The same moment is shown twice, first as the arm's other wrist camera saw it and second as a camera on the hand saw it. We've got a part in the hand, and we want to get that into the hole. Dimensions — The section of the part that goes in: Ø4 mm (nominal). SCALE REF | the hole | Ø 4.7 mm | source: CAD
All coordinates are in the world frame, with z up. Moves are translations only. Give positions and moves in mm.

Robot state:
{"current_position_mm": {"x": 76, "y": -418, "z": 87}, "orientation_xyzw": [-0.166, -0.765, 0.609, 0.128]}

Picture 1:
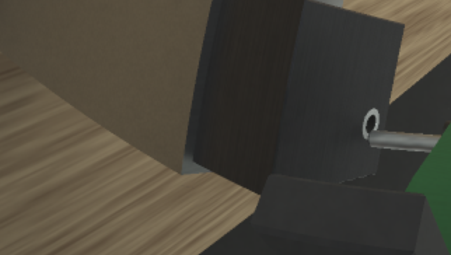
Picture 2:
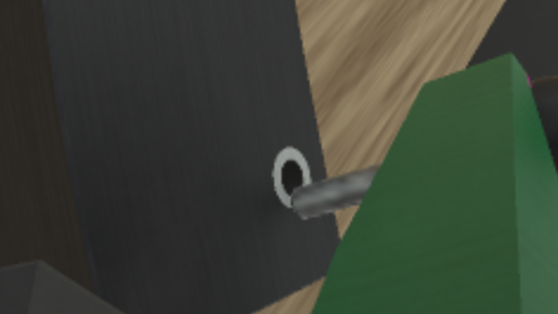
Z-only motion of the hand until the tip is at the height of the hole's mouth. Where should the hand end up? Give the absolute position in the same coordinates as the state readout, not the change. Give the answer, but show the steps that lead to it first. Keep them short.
Now at {"x": 76, "y": -418, "z": 87}
Move by {"x": 0, "y": 0, "z": -2}
x: 76 + 0 = 76
y: -418 + 0 = -418
z: 87 - 2 = 85
Final answer: {"x": 76, "y": -418, "z": 85}
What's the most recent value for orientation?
[-0.166, -0.765, 0.609, 0.128]
